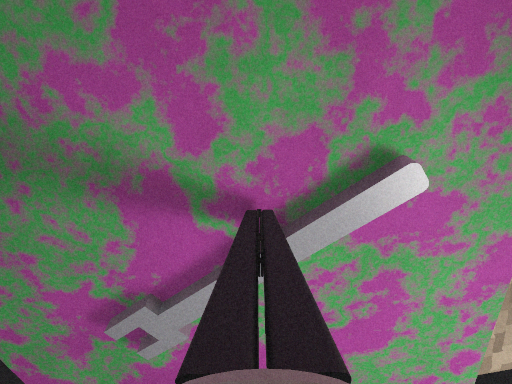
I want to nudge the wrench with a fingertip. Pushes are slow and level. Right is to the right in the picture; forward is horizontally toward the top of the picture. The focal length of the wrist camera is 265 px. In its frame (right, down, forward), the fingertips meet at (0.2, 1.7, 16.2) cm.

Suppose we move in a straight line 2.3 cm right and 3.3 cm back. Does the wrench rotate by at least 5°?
Yes

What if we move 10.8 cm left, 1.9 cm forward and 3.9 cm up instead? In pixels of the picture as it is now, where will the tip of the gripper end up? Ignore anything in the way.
(20, 231)

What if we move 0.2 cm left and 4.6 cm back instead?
(256, 275)
